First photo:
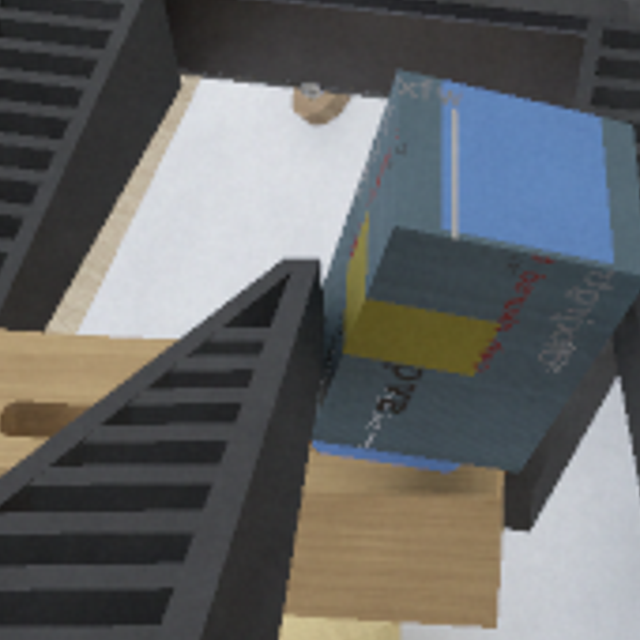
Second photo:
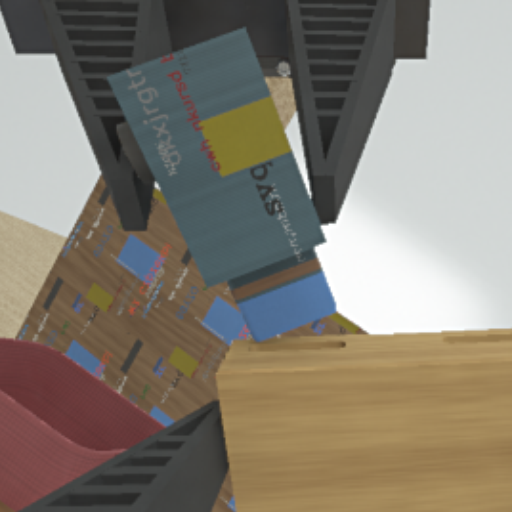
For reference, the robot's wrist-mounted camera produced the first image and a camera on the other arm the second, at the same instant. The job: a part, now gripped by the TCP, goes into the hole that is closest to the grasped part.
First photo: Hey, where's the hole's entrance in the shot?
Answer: (390, 439)
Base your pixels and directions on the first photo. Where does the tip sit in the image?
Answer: (385, 447)
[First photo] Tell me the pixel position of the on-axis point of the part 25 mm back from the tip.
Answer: (433, 351)
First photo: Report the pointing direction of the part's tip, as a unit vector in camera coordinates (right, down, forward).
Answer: [-0.32, 0.53, 0.79]
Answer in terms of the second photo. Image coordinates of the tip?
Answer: (296, 325)
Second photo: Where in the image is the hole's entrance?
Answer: (297, 346)
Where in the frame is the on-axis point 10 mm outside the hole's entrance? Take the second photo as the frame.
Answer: (293, 305)
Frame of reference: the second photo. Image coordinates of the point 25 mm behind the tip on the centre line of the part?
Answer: (254, 225)
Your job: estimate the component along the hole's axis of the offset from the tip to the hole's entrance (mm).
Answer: 4.2
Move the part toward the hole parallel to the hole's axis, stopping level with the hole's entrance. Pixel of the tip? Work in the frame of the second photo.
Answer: (298, 341)
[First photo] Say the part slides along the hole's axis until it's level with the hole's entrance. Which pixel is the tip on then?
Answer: (387, 463)
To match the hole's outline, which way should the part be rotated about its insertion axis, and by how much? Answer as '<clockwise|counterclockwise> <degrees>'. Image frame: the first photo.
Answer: clockwise 5
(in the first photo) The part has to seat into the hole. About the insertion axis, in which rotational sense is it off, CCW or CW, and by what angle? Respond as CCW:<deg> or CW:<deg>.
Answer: CCW:5
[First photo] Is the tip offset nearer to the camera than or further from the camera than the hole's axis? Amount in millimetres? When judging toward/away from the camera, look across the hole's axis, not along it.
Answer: 4.2 mm nearer
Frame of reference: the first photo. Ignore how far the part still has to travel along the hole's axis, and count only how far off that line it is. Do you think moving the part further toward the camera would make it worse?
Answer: Yes
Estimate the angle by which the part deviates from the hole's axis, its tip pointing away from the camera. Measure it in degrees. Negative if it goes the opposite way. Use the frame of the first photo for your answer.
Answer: 4
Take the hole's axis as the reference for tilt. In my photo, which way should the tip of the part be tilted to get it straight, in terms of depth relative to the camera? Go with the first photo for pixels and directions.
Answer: Toward the camera
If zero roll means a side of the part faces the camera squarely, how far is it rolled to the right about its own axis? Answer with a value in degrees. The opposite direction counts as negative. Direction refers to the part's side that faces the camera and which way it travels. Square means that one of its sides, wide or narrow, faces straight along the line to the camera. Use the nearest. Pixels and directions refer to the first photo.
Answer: 21
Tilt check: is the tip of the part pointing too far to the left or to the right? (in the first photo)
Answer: left
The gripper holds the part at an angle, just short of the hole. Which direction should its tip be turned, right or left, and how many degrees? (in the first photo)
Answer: Right, 17 degrees
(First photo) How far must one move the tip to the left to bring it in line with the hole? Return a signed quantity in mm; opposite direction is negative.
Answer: -0.8
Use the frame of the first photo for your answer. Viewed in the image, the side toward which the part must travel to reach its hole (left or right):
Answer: Right
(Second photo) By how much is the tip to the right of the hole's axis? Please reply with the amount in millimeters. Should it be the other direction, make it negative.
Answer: 0.3
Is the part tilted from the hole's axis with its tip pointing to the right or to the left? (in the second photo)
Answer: Right
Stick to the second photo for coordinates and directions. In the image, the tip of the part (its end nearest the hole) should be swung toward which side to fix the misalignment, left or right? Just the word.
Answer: left
